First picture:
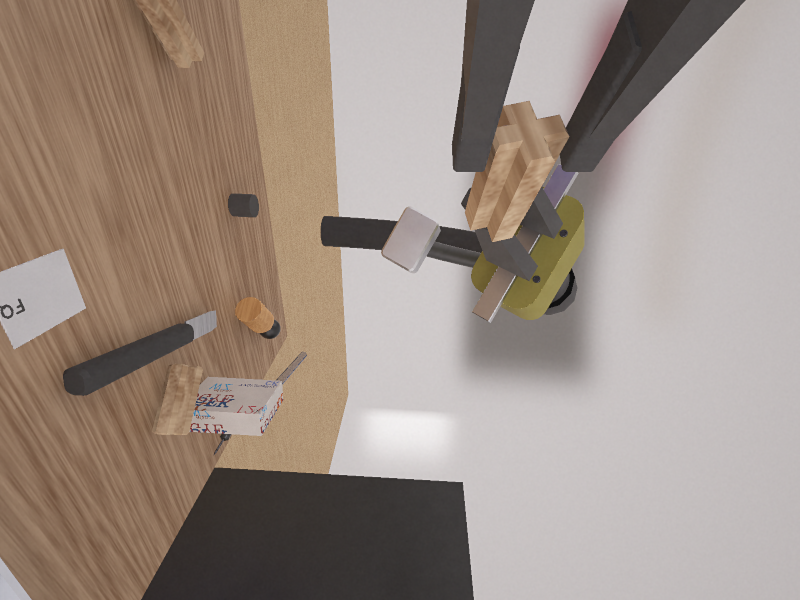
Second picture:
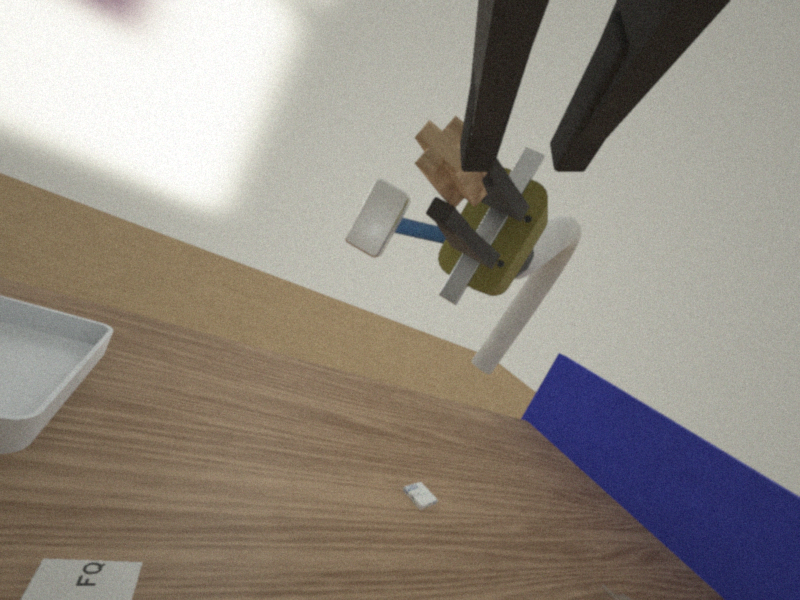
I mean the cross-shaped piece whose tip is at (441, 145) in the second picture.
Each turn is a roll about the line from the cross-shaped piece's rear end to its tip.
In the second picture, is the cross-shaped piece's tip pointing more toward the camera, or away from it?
Toward
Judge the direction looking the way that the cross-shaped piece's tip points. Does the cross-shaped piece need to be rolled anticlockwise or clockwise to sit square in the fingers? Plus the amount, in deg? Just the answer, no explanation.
14° clockwise
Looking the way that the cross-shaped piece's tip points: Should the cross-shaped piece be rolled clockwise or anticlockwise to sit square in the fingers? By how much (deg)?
14° clockwise
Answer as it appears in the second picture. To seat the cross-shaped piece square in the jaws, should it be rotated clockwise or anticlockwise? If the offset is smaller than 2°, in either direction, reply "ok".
Anticlockwise
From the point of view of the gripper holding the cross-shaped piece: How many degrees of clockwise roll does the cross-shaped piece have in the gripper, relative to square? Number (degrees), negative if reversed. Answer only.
-14
